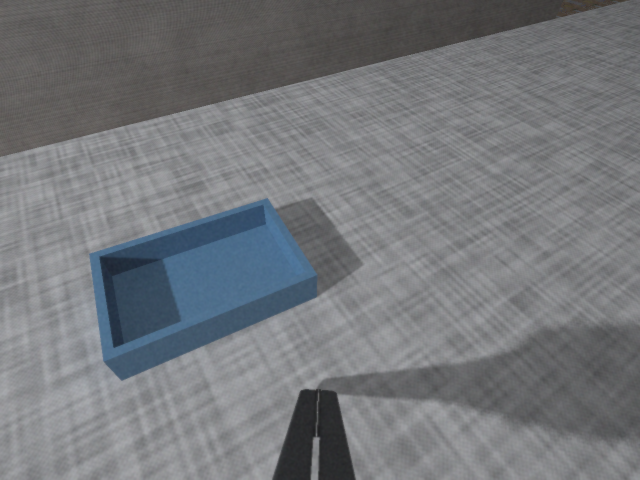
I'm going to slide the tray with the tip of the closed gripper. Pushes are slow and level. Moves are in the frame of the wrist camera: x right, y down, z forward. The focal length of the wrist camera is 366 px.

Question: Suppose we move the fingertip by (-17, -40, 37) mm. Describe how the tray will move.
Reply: It slides, and turns counterclockwise by about 15° (seen from above).

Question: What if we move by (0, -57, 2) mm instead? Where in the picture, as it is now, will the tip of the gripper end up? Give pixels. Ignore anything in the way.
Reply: (318, 247)
